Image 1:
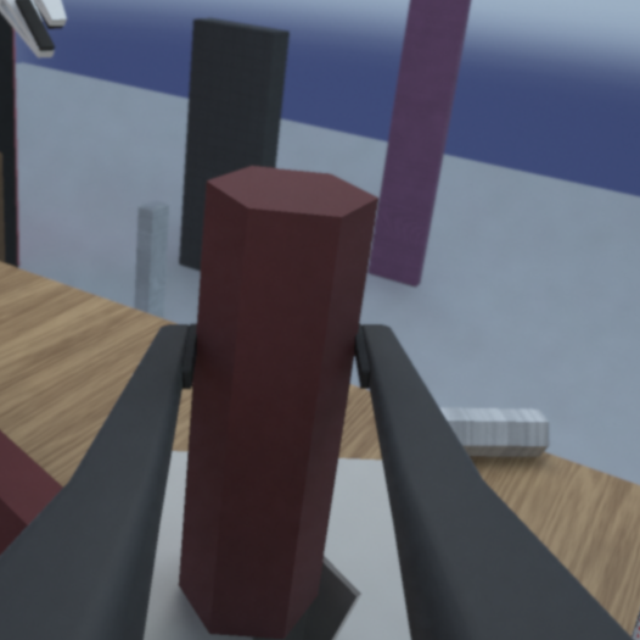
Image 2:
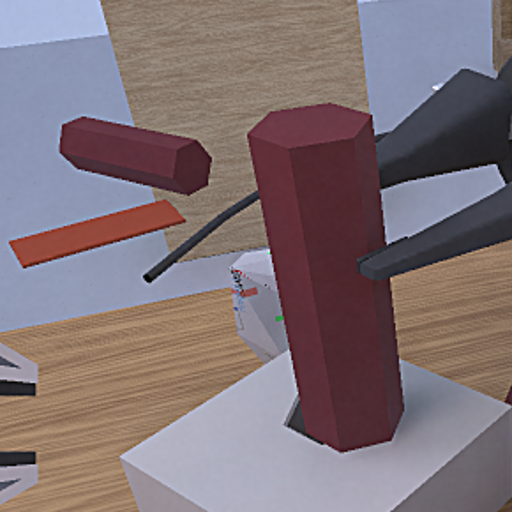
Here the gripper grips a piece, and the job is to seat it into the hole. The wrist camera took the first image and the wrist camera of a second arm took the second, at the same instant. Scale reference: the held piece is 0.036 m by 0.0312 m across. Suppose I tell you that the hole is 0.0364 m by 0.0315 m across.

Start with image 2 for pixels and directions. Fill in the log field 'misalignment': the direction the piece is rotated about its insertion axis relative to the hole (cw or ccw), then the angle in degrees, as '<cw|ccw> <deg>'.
cw 4
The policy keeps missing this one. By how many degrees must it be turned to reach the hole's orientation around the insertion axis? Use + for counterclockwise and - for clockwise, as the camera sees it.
4°
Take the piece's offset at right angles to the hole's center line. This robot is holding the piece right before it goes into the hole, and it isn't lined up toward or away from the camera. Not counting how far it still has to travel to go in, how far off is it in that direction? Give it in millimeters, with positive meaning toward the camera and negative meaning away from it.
+8.0 mm
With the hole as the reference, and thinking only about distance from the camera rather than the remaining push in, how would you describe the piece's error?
Closer to the camera than the target
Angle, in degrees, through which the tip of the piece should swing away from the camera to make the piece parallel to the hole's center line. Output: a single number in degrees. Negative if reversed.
0
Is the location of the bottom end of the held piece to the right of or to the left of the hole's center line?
right
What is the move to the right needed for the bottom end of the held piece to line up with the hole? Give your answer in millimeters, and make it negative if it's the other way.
-6.7
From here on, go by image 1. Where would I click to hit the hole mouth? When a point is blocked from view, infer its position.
(288, 592)
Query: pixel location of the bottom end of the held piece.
(248, 590)
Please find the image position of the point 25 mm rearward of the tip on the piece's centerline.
(257, 511)
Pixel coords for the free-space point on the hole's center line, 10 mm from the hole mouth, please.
(292, 561)
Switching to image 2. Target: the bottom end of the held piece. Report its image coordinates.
(355, 421)
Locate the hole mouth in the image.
(335, 411)
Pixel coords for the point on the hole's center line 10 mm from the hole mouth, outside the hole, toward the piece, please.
(331, 388)
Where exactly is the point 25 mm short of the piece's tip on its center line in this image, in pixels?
(347, 363)
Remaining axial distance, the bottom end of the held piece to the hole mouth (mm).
0.1 mm
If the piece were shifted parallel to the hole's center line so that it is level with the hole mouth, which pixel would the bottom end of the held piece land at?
(356, 421)
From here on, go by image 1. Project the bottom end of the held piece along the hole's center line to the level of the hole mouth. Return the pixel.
(248, 590)
